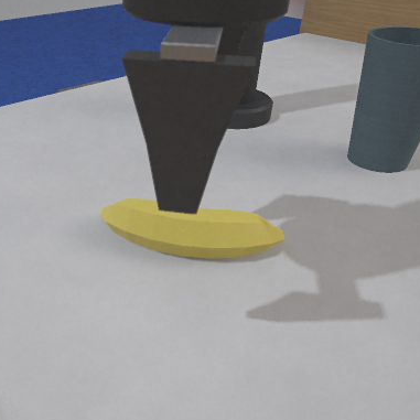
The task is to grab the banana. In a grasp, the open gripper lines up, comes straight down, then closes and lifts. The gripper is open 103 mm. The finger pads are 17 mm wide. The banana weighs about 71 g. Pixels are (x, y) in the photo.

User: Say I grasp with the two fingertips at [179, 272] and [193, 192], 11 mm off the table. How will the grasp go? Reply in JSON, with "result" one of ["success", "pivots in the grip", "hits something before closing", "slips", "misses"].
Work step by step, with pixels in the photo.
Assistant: Way in: clear.
The fingers overlap it by 19 mm from their tips.
Width at the pads: 34 mm
Once gripped, the pads press on it about 5° from head-on.
Weight: about 71 g
Center of mass: [186, 228], 6 mm horizontally from the middle of where it's gripped
The pads can hold that.
Answer: {"result": "success"}
